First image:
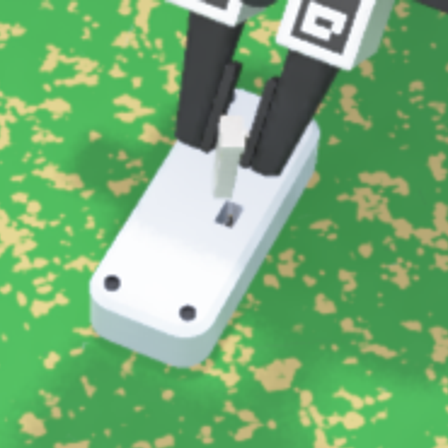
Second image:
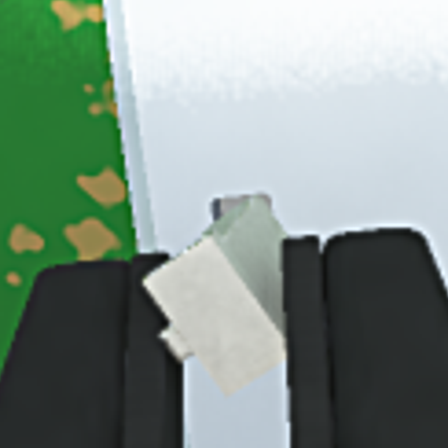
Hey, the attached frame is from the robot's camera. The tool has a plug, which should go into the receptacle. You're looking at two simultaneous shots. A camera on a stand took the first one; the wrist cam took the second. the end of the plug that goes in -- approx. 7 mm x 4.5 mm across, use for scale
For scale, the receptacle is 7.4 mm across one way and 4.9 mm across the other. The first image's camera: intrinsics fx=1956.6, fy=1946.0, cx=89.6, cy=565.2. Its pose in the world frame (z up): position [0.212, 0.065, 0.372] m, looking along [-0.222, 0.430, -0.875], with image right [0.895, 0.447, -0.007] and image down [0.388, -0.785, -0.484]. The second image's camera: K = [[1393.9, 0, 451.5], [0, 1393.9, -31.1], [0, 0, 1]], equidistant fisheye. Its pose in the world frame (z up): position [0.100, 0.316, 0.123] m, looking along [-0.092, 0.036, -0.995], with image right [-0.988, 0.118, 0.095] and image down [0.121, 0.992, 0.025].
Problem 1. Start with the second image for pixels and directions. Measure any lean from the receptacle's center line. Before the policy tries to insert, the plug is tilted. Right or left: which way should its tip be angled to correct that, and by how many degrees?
Left, 5 degrees
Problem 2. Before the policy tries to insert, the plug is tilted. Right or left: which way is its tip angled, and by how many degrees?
Right, 5 degrees
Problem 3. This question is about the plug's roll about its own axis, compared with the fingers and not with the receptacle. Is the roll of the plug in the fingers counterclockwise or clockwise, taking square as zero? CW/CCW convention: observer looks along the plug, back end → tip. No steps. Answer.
Counterclockwise
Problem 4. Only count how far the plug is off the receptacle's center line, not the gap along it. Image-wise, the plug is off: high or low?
High
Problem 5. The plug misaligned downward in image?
No
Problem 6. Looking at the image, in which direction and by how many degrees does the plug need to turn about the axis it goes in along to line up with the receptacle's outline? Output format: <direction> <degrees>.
clockwise 28
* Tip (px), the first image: (221, 186)
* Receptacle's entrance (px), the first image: (229, 214)
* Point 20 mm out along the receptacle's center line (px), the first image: (234, 157)
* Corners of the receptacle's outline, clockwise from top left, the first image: (226, 199), (245, 206), (232, 229), (213, 221)
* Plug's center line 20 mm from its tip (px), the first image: (232, 131)
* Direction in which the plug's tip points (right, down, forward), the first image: [-0.05, 0.43, 0.90]
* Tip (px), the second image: (261, 247)
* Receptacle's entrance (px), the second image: (246, 240)
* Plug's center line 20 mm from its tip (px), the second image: (218, 317)
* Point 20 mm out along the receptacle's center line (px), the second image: (231, 305)
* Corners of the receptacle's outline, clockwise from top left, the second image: (209, 199), (270, 191), (282, 281), (222, 288)
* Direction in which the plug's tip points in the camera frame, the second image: [-0.01, -0.01, 1.00]
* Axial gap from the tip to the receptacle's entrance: 10.5 mm
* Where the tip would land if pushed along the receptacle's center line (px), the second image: (266, 218)
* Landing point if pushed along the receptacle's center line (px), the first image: (219, 216)
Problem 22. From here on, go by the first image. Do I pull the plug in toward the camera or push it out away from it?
Push it out away from the camera, 0.8 mm.
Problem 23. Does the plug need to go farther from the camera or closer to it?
Farther from the camera, by 0.8 mm.
